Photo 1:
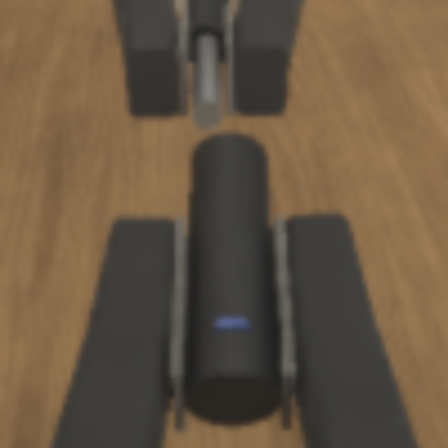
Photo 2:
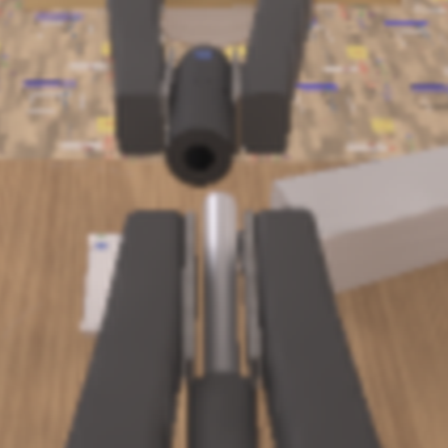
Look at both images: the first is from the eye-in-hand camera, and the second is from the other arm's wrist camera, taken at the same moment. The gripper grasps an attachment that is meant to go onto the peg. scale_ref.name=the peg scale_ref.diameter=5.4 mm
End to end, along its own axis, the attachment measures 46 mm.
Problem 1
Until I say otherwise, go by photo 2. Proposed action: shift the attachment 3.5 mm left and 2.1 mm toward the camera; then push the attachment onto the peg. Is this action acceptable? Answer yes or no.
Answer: No. That move goes the wrong way. Tilt the attachment's back end 17° toward the camera, pivoting on its leading end. Move the attachment 3.5 mm right and 2.1 mm toward the camera. Then push it straight on.
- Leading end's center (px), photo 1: (229, 160)
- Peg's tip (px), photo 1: (207, 115)
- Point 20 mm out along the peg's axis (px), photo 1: (207, 164)
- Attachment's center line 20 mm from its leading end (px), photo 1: (230, 251)
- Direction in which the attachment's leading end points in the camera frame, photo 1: [-0.01, -0.58, 0.81]
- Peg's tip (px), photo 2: (219, 204)
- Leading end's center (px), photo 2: (199, 158)
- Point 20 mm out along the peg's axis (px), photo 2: (218, 127)
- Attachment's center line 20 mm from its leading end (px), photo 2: (201, 115)
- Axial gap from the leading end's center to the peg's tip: 14.1 mm
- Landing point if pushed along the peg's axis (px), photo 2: (198, 213)
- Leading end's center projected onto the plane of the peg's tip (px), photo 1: (227, 125)
